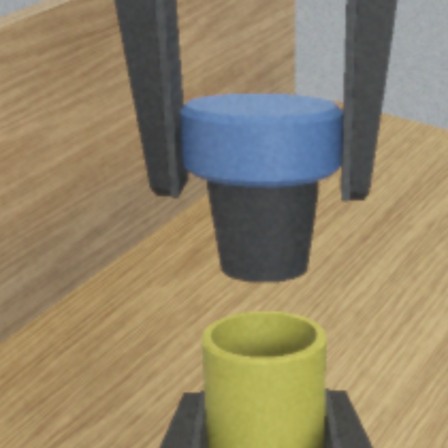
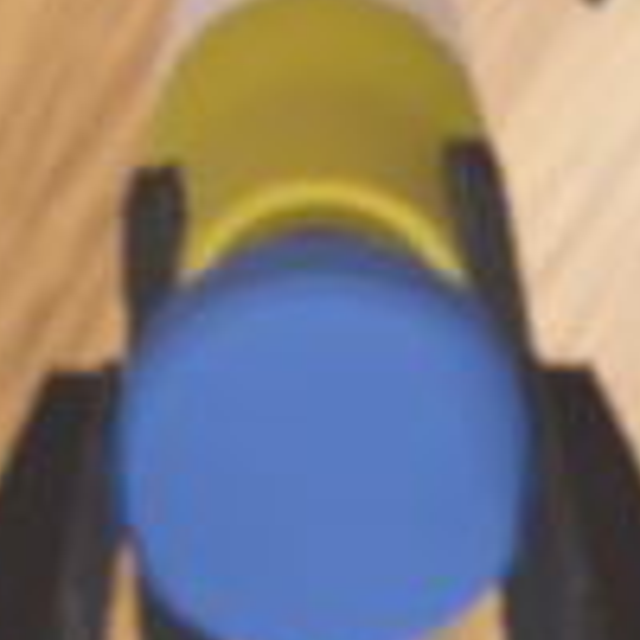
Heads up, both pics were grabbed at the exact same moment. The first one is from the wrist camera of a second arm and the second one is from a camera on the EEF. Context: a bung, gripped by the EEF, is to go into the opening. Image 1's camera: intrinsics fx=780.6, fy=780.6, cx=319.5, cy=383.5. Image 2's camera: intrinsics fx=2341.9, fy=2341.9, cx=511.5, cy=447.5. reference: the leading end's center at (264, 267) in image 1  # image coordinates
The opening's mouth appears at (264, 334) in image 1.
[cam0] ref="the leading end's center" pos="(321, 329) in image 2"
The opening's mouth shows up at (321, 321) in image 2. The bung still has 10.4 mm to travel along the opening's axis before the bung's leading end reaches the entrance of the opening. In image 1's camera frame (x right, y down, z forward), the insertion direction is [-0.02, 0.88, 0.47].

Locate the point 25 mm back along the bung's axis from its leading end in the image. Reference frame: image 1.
(262, 105)

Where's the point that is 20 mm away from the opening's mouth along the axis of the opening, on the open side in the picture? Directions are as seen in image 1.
(262, 214)

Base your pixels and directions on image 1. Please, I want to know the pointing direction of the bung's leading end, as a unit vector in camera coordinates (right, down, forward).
[-0.02, 0.88, 0.47]

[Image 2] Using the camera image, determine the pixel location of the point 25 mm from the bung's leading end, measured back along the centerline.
(324, 482)

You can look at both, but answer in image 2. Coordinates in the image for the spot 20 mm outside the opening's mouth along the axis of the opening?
(323, 429)

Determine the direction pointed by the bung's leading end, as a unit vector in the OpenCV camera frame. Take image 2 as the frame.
[-0.08, -0.39, 0.92]

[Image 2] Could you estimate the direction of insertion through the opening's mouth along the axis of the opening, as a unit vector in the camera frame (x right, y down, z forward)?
[-0.08, -0.39, 0.92]

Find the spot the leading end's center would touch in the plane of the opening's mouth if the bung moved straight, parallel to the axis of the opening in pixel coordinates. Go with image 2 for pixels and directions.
(320, 278)

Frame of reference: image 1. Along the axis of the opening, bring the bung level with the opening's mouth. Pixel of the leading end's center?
(265, 326)

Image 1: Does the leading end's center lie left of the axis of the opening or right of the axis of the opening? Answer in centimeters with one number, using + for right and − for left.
0.02

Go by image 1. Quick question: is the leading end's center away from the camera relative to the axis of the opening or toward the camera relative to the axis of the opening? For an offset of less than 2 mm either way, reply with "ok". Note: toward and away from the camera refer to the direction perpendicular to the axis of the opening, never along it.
Away

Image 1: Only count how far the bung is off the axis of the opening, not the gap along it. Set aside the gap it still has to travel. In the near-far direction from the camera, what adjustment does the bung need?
Move it nearer the camera.

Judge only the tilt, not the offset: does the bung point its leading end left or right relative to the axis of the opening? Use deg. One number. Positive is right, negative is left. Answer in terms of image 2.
0
